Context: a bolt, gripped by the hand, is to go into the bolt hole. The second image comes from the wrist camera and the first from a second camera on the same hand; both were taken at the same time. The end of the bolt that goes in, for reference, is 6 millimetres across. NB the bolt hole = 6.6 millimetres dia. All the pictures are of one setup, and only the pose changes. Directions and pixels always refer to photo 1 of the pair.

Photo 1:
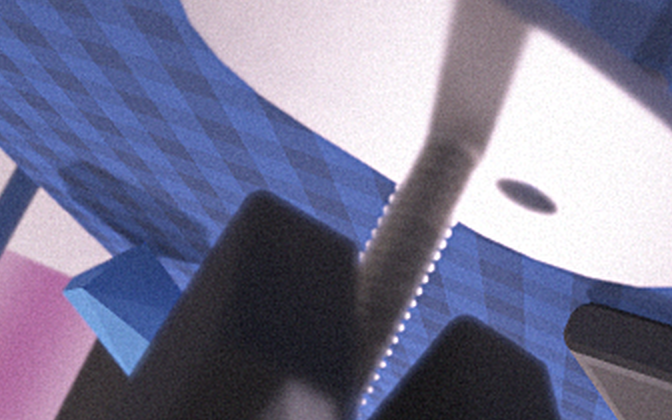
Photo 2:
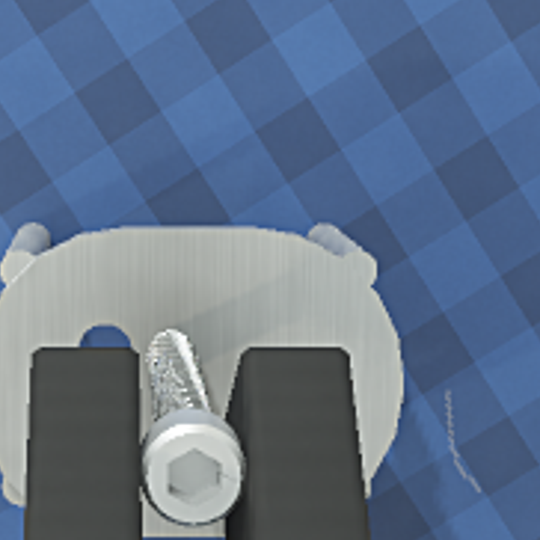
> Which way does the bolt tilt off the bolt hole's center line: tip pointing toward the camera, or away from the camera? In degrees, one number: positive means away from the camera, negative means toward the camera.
0.0

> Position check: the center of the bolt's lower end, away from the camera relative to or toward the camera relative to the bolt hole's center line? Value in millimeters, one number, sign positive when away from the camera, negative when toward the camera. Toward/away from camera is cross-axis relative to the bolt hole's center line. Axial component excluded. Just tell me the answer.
-3

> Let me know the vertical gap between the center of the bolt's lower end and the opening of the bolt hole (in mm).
0

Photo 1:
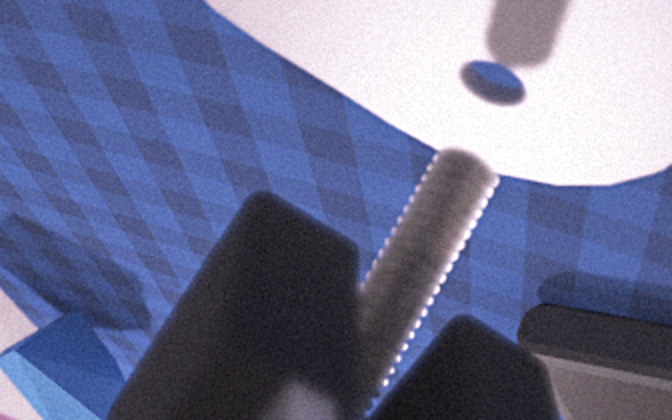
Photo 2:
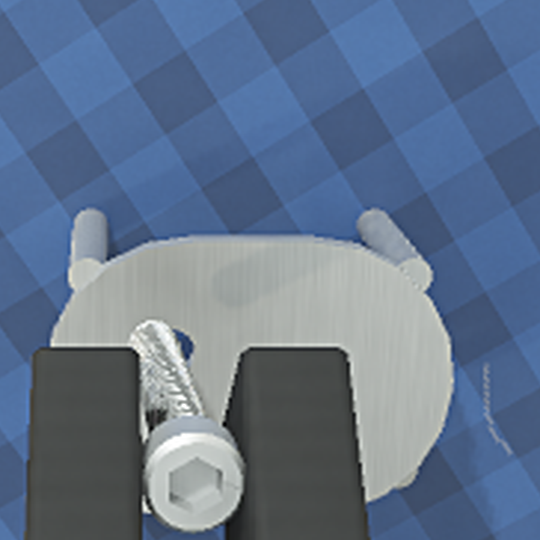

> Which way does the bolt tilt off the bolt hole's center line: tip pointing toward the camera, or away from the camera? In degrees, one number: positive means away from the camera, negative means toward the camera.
-4.1

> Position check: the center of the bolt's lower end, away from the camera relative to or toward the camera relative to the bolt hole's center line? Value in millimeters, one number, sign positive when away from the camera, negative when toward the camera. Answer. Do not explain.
4

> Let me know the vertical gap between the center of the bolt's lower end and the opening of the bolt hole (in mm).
6
